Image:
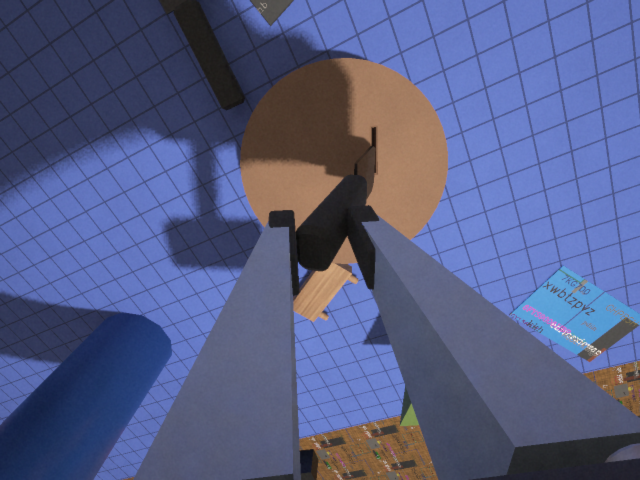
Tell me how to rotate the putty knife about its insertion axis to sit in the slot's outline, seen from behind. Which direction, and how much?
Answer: Counterclockwise, 3 degrees

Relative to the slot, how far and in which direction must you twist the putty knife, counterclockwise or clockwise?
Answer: Twist it 3° counterclockwise.

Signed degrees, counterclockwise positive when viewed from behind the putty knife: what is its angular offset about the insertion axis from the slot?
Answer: -3

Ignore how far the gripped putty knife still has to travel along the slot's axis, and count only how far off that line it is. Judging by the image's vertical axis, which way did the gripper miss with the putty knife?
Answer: Down

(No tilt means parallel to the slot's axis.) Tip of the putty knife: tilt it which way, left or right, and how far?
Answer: 13° to the left

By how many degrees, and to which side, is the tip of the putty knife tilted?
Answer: 13° to the right

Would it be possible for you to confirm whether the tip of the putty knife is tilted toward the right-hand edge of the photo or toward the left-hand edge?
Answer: It is tilted toward the right-hand edge.
